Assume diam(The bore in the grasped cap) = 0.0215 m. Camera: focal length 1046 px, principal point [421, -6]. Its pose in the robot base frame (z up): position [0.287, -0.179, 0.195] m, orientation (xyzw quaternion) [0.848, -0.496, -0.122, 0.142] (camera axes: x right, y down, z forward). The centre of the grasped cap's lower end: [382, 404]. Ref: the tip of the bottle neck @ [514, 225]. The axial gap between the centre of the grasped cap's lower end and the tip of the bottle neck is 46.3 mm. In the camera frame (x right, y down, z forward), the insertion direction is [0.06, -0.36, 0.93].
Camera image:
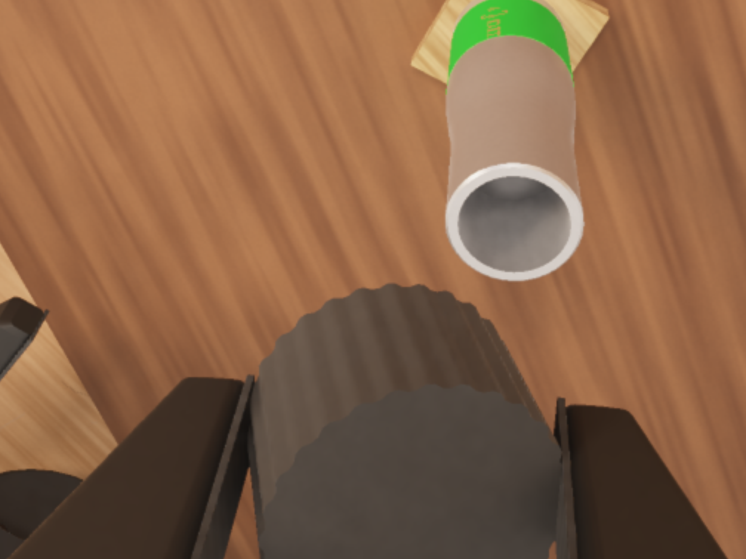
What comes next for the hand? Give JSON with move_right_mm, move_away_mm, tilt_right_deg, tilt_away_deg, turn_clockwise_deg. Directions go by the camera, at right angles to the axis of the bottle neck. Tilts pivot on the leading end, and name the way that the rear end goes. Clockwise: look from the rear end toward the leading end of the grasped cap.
{"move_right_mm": 14.2, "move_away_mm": 9.2, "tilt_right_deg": -17, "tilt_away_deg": 6, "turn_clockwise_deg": 0}
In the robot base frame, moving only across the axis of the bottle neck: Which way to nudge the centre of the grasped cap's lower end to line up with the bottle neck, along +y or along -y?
-y
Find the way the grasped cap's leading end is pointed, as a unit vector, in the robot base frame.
[-0.22, 0.22, -0.95]
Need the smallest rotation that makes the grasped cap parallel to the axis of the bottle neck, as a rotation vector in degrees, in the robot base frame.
[-13, -13, 0]
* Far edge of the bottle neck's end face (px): [510, 282]
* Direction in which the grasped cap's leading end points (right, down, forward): [-0.23, -0.27, 0.94]
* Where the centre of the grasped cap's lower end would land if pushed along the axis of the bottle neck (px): [415, 162]
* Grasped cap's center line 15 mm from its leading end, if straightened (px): [364, 533]
